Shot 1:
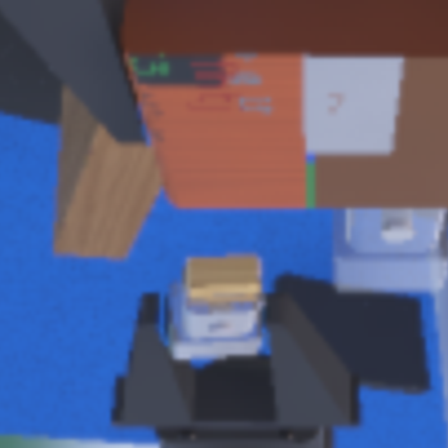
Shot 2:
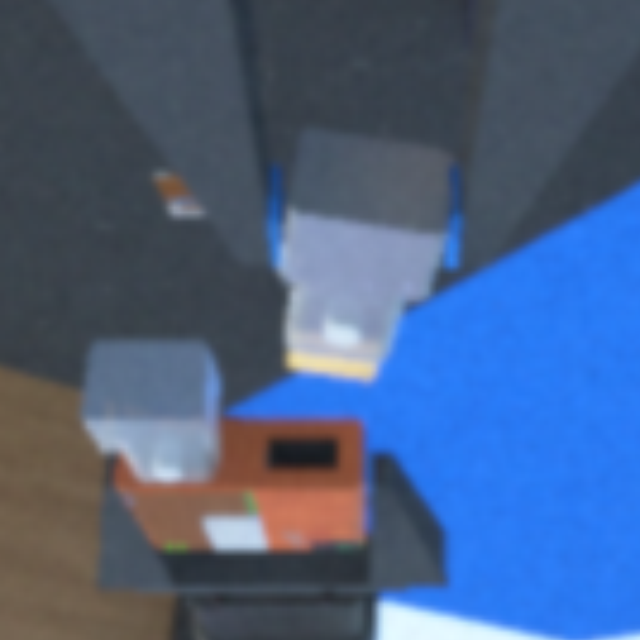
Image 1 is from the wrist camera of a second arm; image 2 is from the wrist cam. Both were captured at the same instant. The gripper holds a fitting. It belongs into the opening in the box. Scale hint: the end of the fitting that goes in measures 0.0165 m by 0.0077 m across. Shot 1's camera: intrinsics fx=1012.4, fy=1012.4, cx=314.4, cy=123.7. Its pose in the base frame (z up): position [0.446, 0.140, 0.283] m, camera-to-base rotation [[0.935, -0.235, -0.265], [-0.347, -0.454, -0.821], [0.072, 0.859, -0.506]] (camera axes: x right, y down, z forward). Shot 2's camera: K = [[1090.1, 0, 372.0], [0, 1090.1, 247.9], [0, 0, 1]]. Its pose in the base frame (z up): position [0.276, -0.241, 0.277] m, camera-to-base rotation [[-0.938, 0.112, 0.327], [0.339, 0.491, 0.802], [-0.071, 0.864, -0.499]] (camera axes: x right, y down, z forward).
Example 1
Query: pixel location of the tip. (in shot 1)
(224, 271)
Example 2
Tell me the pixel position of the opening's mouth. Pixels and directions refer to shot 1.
(246, 165)
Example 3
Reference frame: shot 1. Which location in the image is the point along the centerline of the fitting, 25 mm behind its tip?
(219, 299)
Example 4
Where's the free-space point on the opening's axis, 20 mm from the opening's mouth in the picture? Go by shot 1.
(252, 210)
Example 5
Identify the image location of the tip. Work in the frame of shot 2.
(332, 357)
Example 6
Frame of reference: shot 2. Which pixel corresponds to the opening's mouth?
(302, 452)
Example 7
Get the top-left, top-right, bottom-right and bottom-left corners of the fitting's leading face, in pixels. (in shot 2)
(294, 335), (373, 347), (370, 380), (289, 367)
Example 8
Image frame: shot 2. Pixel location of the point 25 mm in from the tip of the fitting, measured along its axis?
(348, 286)
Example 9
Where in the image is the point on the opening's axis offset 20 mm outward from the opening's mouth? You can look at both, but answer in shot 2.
(297, 422)
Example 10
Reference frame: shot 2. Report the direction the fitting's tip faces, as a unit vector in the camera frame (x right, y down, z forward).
[-0.14, 0.57, 0.81]
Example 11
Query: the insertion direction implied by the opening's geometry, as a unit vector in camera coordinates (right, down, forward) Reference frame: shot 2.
[0.00, 0.50, 0.86]
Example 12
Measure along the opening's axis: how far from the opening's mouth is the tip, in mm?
54 mm
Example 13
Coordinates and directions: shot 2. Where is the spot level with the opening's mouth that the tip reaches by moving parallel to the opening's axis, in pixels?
(338, 451)
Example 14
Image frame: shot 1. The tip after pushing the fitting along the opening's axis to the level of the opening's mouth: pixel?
(201, 164)
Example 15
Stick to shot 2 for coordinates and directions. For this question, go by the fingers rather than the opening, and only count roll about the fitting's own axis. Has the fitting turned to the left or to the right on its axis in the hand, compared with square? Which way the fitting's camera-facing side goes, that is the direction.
left
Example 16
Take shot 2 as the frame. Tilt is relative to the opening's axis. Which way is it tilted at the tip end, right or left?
left
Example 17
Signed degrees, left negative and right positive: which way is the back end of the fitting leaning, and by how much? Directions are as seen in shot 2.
+9°
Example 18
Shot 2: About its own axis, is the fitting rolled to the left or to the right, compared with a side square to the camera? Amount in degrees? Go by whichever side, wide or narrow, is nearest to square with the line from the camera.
5° right
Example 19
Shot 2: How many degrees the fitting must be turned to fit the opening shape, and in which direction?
6° counterclockwise
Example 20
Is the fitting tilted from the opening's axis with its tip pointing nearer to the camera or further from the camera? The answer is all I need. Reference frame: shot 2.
nearer
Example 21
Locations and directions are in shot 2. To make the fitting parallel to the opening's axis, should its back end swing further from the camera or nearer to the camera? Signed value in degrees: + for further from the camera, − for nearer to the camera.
-4
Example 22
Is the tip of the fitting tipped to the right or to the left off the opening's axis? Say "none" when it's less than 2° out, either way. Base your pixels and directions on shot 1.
right
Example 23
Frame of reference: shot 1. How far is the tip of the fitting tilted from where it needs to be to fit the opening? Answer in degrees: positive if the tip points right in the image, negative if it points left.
+7°
